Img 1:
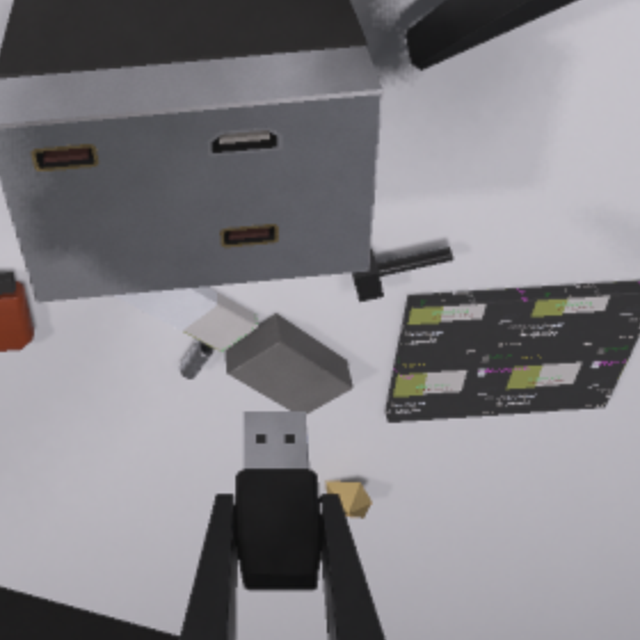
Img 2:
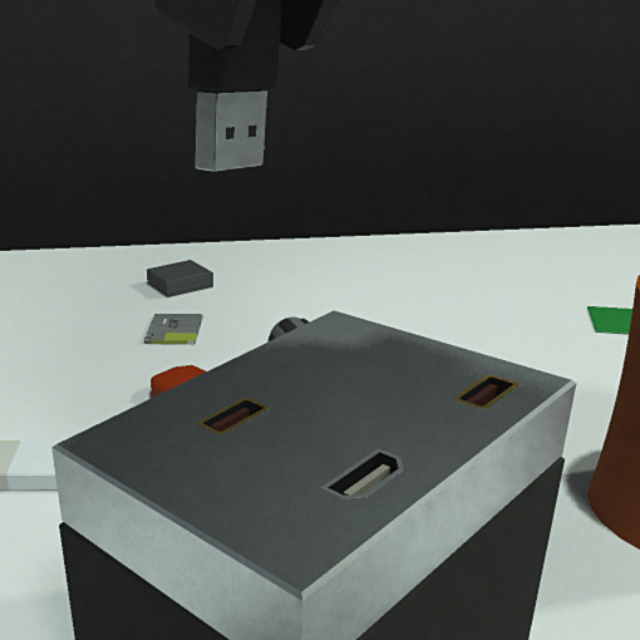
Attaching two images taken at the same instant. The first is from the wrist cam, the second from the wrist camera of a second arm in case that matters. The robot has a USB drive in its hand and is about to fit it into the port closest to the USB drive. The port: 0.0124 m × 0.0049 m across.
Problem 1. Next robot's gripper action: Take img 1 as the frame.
Swing the USB drive's back end 6 degrees right, pivoting on its tip. Then push it straight in.
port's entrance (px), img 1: [249, 235]
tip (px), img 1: [274, 416]
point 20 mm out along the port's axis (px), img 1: [259, 302]
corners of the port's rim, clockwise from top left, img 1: [223, 231], [275, 226], [275, 240], [224, 245]
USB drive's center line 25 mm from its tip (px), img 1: [279, 555]
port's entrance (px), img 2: [233, 415]
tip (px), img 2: [229, 166]
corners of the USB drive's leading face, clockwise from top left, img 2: [193, 168], [243, 162], [263, 165], [213, 171]
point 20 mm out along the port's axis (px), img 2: [232, 319]
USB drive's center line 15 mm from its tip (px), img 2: [233, 69]
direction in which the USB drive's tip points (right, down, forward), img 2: [-0.01, 0.92, 0.38]
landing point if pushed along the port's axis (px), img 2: [233, 415]
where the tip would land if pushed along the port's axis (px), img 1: [249, 235]
